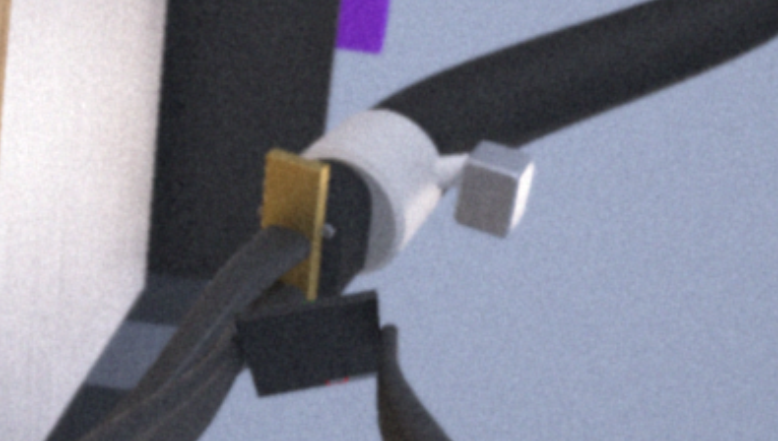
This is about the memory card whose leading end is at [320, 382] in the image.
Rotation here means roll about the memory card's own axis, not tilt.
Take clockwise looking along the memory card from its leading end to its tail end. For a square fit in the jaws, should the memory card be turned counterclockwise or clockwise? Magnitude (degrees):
counterclockwise, 11°
